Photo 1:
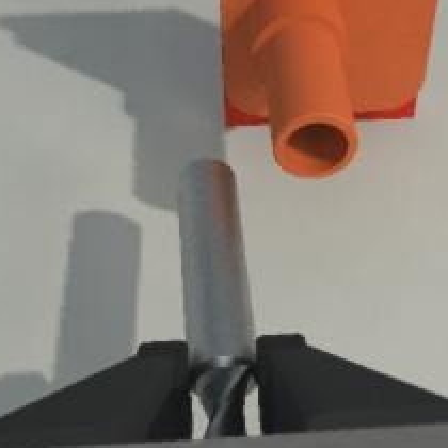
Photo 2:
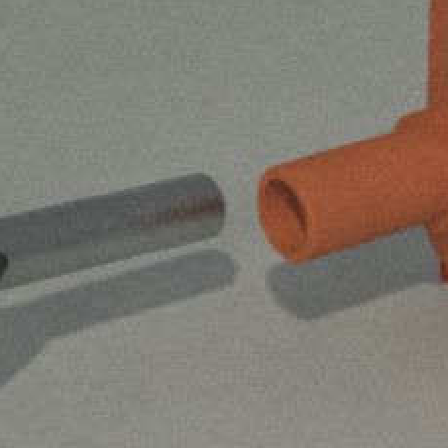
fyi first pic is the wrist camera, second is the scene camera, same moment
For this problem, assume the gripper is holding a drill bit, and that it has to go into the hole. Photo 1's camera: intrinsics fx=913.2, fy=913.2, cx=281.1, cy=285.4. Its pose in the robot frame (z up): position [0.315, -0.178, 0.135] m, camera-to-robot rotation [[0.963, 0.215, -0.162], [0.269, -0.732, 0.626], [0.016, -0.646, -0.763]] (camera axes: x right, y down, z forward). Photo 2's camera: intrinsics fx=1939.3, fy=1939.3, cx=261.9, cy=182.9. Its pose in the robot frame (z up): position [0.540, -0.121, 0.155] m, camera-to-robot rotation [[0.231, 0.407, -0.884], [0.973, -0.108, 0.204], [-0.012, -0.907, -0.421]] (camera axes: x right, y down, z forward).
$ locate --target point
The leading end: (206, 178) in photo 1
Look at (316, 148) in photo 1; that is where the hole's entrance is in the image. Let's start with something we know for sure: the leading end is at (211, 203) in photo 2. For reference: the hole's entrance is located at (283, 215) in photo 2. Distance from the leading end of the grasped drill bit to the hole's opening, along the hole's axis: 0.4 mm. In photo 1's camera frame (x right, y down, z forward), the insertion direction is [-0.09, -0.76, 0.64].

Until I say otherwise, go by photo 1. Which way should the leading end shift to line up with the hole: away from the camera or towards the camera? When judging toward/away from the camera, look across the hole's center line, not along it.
Towards

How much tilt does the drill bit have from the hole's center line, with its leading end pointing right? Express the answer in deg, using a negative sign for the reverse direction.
-2

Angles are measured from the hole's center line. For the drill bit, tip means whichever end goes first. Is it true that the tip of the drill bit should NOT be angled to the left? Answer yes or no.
yes

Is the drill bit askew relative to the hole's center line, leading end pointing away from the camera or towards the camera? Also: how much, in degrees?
Away, 4°
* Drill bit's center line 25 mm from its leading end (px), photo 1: (215, 278)
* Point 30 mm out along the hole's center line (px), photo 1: (338, 278)
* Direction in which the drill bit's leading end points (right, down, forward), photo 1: [-0.11, -0.71, 0.69]
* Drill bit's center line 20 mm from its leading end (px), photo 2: (101, 229)
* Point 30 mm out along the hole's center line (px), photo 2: (107, 270)
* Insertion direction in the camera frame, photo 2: [0.83, -0.24, 0.50]
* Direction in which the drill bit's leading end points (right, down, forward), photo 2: [0.81, -0.19, 0.55]
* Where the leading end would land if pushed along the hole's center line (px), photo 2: (213, 202)
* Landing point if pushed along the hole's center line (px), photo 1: (206, 176)

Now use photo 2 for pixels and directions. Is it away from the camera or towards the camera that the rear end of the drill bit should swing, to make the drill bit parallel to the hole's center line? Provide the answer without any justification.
Away
